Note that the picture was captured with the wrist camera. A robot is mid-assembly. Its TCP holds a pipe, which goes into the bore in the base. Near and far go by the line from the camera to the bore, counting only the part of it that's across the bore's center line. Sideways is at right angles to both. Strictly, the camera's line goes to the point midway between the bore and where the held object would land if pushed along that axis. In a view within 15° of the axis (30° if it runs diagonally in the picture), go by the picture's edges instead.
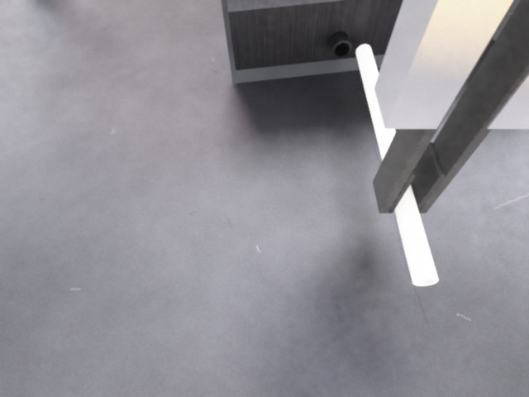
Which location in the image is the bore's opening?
[341, 50]

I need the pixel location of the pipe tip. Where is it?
[363, 51]

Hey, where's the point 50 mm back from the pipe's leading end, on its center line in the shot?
[383, 124]

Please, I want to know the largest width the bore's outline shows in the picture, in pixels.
17 px

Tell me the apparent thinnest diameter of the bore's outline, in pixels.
12 px

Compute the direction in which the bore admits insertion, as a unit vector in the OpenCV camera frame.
[-0.12, -0.84, 0.54]

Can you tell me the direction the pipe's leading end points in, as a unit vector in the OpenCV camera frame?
[-0.01, -0.84, 0.54]

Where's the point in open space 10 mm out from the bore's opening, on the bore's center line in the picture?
[346, 62]

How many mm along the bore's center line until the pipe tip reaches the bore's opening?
0.6 mm

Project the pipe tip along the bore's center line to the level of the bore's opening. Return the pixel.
[363, 50]

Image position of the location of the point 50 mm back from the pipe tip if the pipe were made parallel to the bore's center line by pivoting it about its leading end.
[396, 124]

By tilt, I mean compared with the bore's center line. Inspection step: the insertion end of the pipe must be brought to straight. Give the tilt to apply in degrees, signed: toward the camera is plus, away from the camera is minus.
3°

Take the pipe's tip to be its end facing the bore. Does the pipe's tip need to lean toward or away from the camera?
It needs to lean toward the camera.

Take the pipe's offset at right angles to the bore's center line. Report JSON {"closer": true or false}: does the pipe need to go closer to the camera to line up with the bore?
{"closer": true}

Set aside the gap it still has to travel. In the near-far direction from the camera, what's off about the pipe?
It's too far from the camera.

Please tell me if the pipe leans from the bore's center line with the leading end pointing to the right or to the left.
Right

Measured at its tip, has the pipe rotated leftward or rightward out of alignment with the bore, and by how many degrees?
Rightward, 5°
